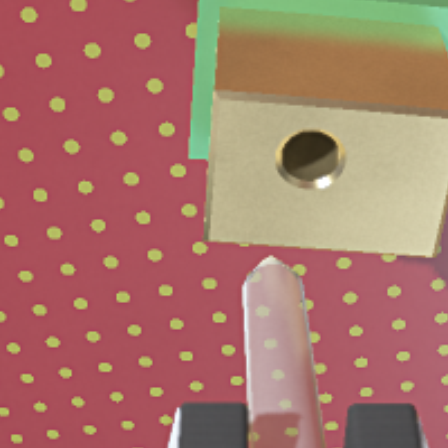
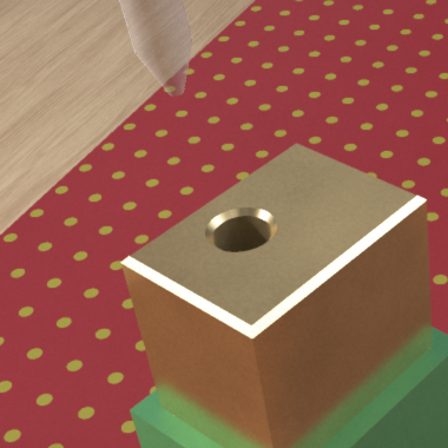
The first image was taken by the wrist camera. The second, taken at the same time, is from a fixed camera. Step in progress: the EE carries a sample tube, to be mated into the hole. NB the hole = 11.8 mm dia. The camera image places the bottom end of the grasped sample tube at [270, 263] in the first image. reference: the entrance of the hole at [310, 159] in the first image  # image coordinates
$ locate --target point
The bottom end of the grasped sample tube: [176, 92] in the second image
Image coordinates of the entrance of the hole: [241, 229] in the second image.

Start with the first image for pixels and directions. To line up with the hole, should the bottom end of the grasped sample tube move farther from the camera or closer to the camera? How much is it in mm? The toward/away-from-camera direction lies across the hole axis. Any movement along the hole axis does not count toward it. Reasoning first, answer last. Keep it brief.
The first image: tip at [270, 263], hole at [310, 159]
The second image: tip at [176, 92], hole at [241, 229]
Let g be the gap along the axis, d the offset away from the first image's camera, and s the offset to the right in the first image
s ≈ -8.3 mm
In the first image it looks 16.9 mm out along the axis: 0.52 g + 0.85 d + 0.03 s = 16.9
In the second image it looks 24.8 mm out along the axis: 0.8 g - 0.41 d + 0.44 s = 24.8
Solving: g = 34.9 mm, d = -1.2 mm
Answer: farther, 1.2 mm
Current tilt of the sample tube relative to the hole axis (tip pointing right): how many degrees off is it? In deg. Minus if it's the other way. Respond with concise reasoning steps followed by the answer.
Tip at [270, 263]
30 mm back along its center line: [280, 366]
If it were straight, that would be at [273, 385]
The difference has a component of 8.4 px right
At about 6.84 px/mm, that's 8.4 / 6.84 = 1.2 mm
Its back end leans asin(1.2 / 30) = 2° that way, so its tip points left
Answer: -2
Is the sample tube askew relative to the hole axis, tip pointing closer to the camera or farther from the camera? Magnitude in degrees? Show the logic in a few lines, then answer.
If it were straight, the sample tube would be seen about 37° from end-on
It's seen about 30° from end-on
Its back end leans 37 - 30 = 7° closer to the camera, so its tip points farther from the camera
Answer: farther, 7°
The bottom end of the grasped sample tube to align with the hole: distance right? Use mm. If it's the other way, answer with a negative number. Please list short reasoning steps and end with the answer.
Tip at [270, 263], hole at [310, 159]
Gap along the axis ≈ 35.0 mm
Pushed straight in, it lands at [268, 155]
Its miss has a component of 42.3 px left
Scale that way ≈ 5.07 px/mm
Offset = 42.3 / 5.07 = 8.3 mm
Answer: +8.3
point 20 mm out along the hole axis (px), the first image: [315, 216]
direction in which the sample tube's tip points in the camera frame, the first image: [-0.04, -0.51, 0.86]
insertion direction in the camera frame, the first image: [0.00, -0.61, 0.79]
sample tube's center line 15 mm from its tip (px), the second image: [154, 9]
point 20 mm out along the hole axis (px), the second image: [225, 143]
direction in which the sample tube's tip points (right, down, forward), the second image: [0.14, 0.81, 0.57]
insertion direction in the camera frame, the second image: [0.06, 0.76, 0.65]
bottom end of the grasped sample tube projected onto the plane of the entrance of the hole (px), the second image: [209, 251]
